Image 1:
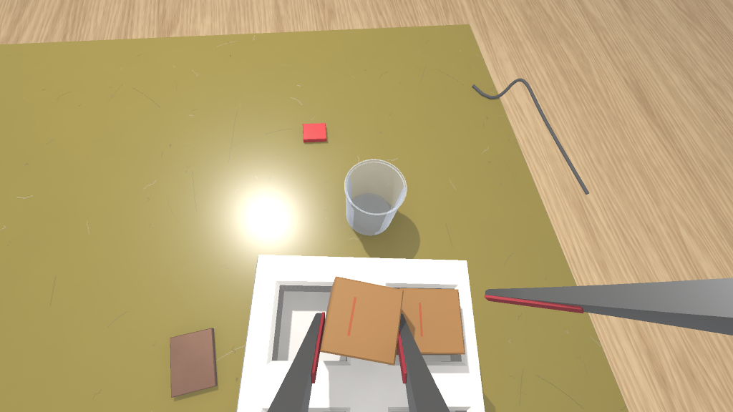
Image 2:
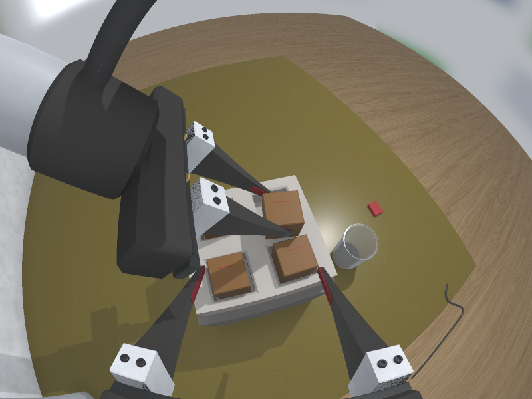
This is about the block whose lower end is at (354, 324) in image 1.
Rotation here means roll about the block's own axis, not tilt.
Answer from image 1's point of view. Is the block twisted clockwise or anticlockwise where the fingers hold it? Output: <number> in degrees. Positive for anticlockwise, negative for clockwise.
-9
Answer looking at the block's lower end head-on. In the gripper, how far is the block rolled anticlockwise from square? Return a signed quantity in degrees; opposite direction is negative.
9
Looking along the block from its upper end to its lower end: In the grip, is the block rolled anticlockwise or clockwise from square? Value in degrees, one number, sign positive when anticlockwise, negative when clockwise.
-9
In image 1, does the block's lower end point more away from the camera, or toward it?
Away
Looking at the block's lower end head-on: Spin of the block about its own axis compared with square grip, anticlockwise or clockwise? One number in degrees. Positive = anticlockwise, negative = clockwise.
9
